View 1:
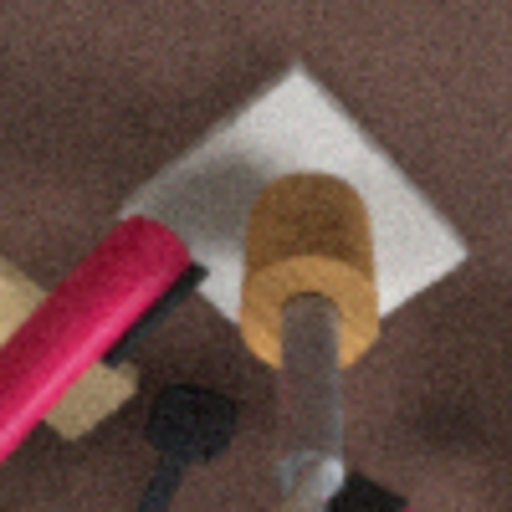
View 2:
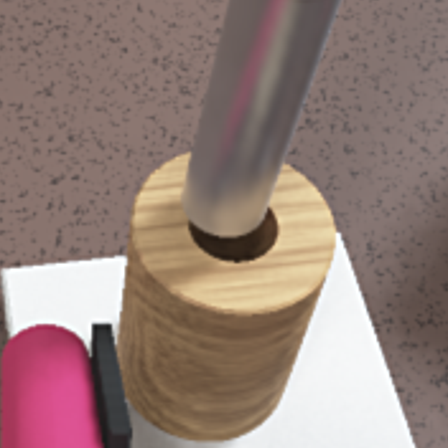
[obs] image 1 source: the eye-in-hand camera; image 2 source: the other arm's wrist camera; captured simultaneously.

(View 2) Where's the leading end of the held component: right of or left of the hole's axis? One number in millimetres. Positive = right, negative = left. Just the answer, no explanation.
-1.8
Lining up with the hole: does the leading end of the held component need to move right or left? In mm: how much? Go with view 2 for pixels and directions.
1.8 mm right
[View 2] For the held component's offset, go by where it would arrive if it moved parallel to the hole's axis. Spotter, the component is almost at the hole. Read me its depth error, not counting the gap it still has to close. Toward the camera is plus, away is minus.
-0.6 mm
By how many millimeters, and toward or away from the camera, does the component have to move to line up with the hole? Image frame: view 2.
0.6 mm toward the camera.
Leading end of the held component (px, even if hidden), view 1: (309, 316)
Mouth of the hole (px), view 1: (309, 318)
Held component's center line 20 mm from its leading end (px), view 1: (309, 387)
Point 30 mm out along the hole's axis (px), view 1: (309, 419)
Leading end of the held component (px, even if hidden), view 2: (222, 205)
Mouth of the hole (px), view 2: (232, 224)
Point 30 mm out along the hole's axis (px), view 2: (271, 58)
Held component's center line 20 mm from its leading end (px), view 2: (253, 102)
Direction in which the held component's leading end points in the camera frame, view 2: [-0.02, 0.59, 0.81]
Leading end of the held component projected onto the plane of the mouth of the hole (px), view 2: (219, 217)
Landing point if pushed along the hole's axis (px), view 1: (309, 309)
